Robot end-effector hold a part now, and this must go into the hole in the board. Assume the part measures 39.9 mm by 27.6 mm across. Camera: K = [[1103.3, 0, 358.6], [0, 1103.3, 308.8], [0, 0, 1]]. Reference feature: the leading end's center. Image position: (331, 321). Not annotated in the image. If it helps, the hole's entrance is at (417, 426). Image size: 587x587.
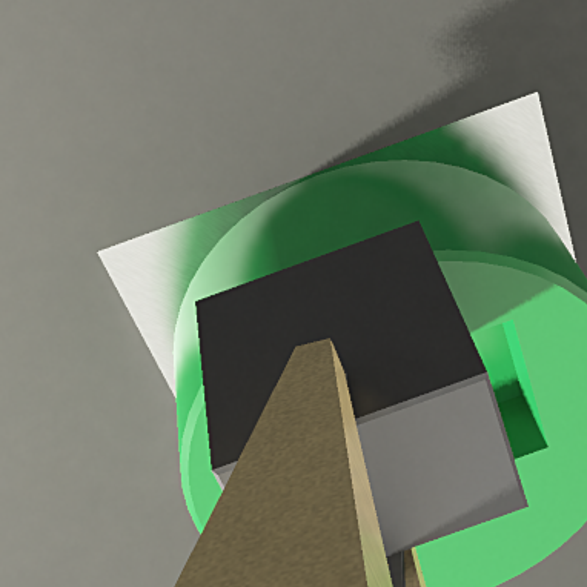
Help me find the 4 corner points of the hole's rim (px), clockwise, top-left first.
(275, 404), (512, 319), (548, 447), (331, 524)
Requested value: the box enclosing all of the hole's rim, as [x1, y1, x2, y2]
[275, 319, 548, 524]
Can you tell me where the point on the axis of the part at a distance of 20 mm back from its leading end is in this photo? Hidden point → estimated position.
(350, 390)
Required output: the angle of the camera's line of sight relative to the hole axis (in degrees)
42
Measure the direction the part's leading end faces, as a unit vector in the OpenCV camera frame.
[-0.17, -0.55, 0.82]
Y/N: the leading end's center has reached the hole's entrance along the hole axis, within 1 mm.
Yes
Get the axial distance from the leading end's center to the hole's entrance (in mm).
0.1
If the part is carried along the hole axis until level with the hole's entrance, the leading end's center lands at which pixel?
(331, 320)
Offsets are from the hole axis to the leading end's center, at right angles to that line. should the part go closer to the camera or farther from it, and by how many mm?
farther from the camera, 29.8 mm
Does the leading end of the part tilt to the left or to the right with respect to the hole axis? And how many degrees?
0°
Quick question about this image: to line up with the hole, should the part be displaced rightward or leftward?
It should be displaced rightward.
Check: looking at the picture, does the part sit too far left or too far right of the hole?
Too far left
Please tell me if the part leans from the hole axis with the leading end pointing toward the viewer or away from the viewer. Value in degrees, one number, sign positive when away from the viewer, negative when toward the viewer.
0
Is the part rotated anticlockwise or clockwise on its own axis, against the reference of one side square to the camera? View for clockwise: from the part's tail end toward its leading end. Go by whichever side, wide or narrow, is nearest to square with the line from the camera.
Anticlockwise
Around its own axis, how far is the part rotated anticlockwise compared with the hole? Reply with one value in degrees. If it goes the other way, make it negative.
0
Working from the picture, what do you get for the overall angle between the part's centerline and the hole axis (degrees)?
0
